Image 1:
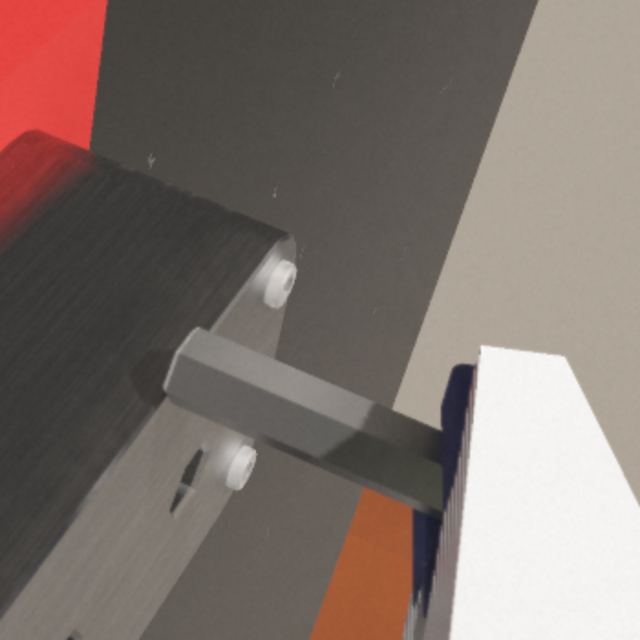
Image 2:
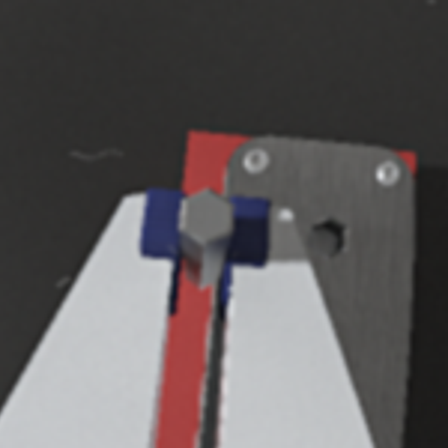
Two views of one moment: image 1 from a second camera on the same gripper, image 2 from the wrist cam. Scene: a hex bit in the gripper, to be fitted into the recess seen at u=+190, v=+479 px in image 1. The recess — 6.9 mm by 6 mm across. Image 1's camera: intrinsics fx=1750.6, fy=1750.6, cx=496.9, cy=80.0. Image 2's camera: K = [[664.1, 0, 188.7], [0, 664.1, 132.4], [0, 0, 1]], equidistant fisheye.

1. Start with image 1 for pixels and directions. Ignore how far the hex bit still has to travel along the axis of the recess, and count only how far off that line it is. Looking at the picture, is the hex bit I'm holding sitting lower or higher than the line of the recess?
higher
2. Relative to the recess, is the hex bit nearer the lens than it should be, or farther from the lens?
Nearer
